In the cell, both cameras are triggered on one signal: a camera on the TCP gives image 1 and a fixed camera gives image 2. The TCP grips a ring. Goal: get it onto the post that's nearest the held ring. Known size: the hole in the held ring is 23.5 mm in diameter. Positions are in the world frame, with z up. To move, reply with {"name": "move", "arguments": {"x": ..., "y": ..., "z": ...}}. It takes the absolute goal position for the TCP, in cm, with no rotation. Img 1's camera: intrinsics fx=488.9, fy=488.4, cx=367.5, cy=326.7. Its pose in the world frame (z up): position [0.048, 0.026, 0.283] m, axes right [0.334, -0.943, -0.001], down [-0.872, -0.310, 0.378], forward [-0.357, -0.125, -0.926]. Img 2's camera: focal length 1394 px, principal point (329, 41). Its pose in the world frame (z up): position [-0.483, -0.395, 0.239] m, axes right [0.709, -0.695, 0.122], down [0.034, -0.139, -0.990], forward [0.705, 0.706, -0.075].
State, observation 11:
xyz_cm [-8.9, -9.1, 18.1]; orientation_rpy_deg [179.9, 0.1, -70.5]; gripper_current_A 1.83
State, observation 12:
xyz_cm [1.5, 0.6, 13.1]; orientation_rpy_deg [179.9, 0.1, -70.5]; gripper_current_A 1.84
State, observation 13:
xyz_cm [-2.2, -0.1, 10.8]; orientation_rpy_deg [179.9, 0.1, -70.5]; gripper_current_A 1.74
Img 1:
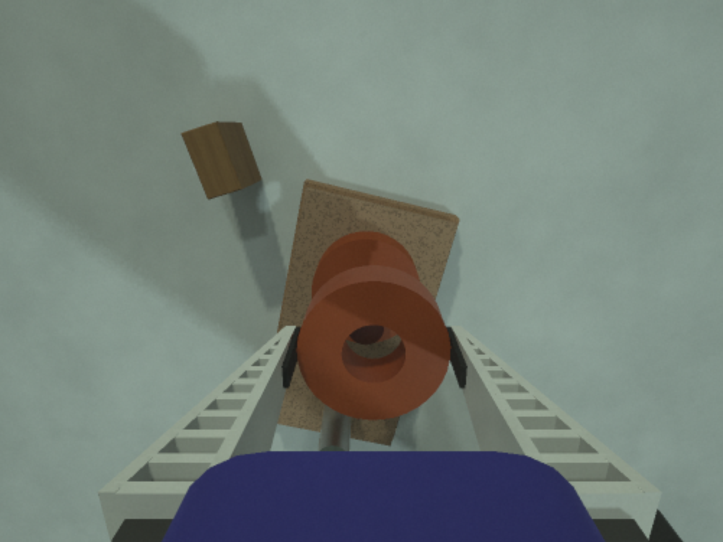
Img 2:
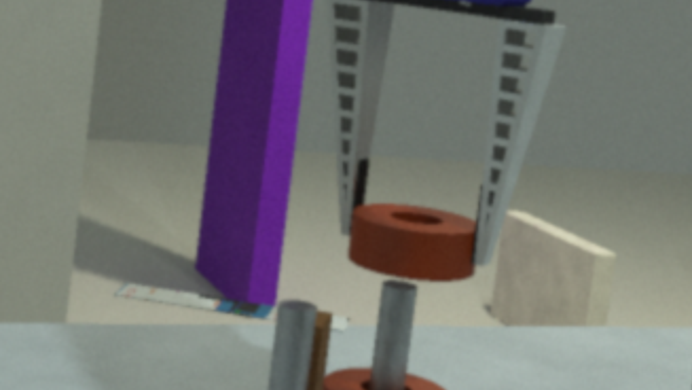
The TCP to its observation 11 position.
{"name": "move", "arguments": {"x": -8.9, "y": -9.1, "z": 18.1}}
